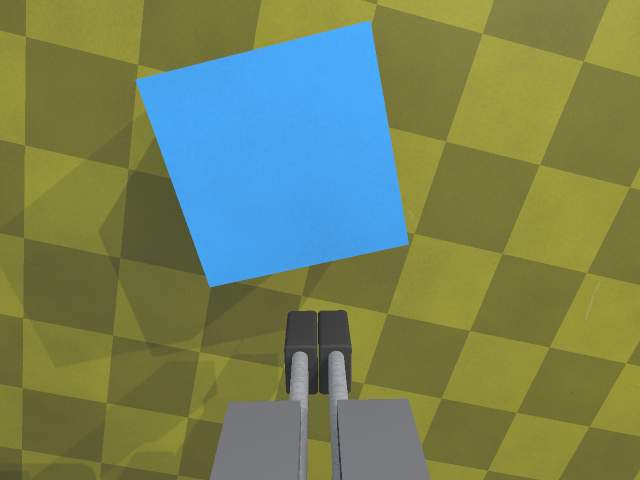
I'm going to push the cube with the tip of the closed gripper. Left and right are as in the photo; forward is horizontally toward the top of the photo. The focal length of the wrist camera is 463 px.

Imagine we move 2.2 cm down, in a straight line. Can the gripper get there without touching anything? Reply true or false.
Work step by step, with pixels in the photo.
Path of the gripper's tip: [317, 332] to [317, 296]
Height above the table: 3.4 cm to 1.2 cm
Nothing is in the way.
Answer: true

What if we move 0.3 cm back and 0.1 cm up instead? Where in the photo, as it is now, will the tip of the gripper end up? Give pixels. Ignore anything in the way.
[317, 343]

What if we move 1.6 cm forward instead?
[317, 281]

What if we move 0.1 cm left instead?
[314, 332]

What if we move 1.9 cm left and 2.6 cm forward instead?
[244, 247]
